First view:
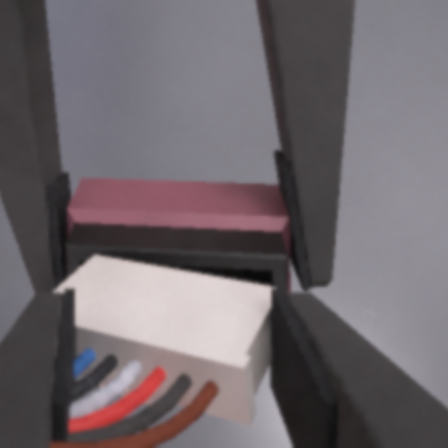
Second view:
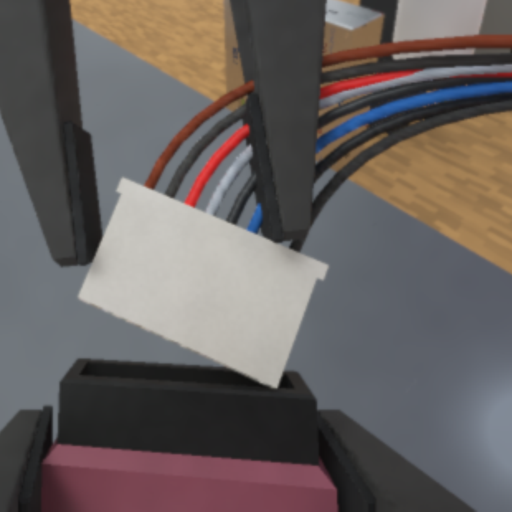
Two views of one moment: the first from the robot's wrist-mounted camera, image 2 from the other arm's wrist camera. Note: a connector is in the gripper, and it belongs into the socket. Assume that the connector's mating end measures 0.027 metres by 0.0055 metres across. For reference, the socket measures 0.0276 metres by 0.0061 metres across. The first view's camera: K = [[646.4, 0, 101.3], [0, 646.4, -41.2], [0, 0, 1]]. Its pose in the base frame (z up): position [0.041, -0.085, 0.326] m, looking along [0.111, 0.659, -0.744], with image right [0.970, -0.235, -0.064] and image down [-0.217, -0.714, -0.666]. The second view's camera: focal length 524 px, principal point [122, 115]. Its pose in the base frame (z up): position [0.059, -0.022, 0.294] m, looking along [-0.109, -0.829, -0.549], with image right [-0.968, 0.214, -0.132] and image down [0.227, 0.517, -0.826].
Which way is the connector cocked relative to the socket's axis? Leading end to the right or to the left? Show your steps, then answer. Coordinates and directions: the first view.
Leading end at [183, 289]
10 mm back along its center line: [150, 330]
If it were straight, that would be at [181, 335]
The difference has a component of 31.1 px to the left
At about 8.41 px/mm, that's 31.1 / 8.41 = 3.7 mm
Its rear end leans asin(3.7 / 10) = 22° that way, so its leading end points to the right
Final answer: right
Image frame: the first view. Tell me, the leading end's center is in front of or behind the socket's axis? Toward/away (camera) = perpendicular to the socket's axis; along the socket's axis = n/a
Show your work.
The first view: leading end at [183, 289], socket at [174, 285]
The second view: leading end at [173, 338], socket at [184, 374]
Let g be the gap along the axis, d the offset away from the first view's camera, and s the offset to the right in the first view
s ≈ 1.2 mm
In the first view it looks 0.3 mm out along the axis: 0.49 g + 0.87 d - 0.01 s = 0.3
In the second view it looks 4.2 mm out along the axis: 0.96 g + 0.28 d + 0.02 s = 4.2
Solving: g = 5.1 mm, d = -2.5 mm
Final answer: in front
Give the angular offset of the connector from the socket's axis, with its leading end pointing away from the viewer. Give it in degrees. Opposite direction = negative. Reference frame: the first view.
-3
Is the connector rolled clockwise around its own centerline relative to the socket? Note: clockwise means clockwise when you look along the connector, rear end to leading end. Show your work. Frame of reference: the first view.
Across its leading end, its midline runs from [97, 272] to [283, 309]
Matched to the socket, that would run from [97, 265] to [283, 318]
So it's rolled about 5° anticlockwise
Final answer: no
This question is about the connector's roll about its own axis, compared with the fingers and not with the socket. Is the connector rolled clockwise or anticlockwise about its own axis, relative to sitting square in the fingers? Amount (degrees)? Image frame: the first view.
7° anticlockwise
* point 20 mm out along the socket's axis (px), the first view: [167, 382]
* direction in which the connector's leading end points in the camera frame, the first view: [0.51, -0.06, 0.86]
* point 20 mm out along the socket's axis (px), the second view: [184, 222]
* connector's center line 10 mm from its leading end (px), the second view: [201, 265]
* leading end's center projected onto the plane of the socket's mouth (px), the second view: [173, 379]
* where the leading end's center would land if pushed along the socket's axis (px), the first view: [184, 270]
